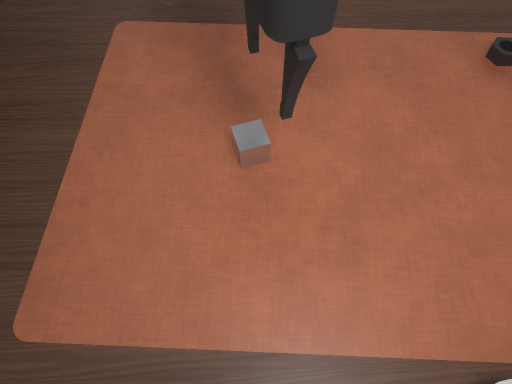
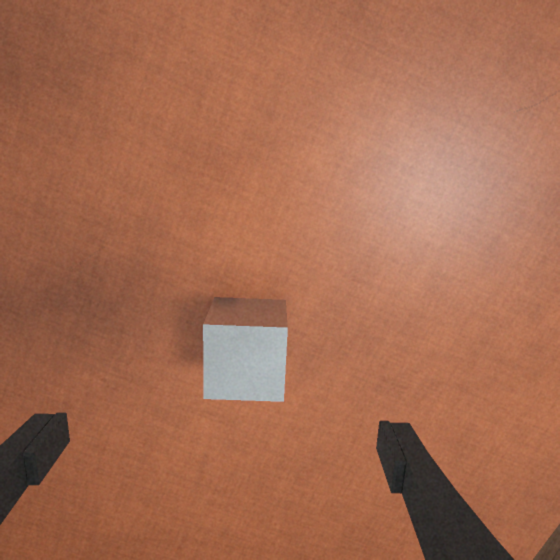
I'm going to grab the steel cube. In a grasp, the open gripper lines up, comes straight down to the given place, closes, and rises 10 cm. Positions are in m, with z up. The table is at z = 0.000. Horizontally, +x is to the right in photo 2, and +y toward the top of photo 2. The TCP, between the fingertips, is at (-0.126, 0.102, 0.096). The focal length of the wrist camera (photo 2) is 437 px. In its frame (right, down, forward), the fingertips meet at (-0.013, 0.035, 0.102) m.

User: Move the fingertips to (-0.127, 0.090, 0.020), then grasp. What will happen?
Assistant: It's held firmly, and lifts cleanly.

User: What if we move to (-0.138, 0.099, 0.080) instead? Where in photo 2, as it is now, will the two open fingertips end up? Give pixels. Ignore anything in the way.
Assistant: (55, 400) and (321, 406)

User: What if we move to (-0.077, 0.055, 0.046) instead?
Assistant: (279, 452) and (469, 456)

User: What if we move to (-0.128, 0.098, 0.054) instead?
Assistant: (124, 358) and (343, 364)

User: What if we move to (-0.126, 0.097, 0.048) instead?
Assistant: (134, 352) and (345, 357)

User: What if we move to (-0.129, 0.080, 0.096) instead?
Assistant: (70, 502) and (360, 508)
